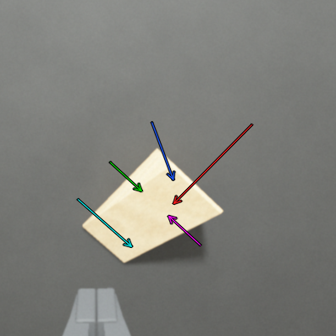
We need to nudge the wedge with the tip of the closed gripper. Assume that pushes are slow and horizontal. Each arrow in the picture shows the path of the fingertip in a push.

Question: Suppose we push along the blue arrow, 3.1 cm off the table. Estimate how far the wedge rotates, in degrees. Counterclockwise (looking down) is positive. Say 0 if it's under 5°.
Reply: -15
